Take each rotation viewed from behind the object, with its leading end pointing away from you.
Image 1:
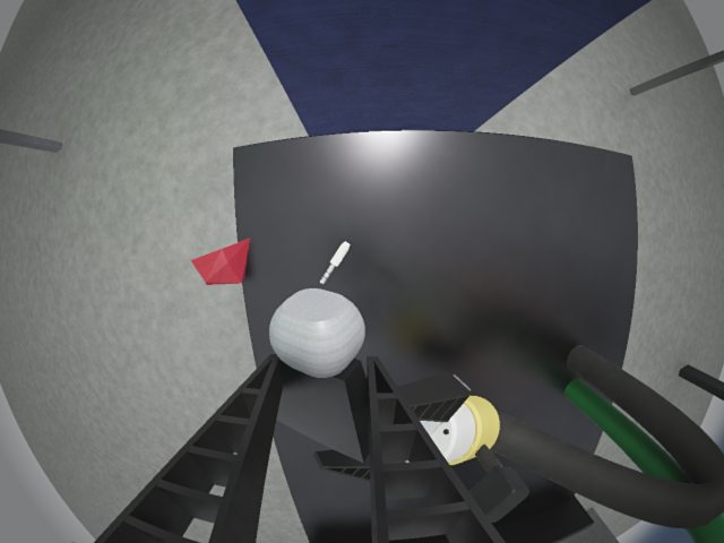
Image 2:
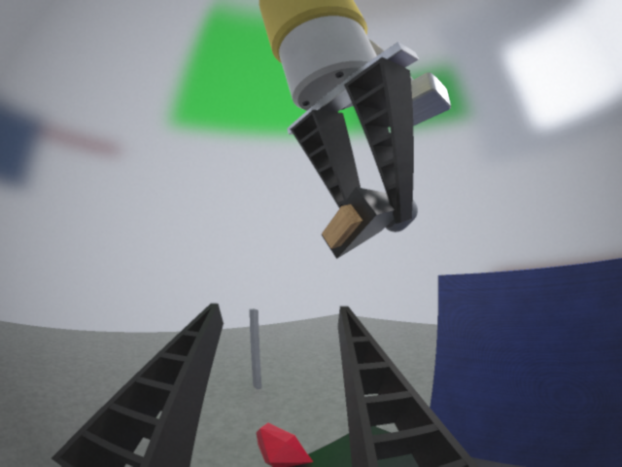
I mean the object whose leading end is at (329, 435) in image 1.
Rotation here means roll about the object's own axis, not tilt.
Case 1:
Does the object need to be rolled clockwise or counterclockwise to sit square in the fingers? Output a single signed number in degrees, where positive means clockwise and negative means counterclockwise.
-28

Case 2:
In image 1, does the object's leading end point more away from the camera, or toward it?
away
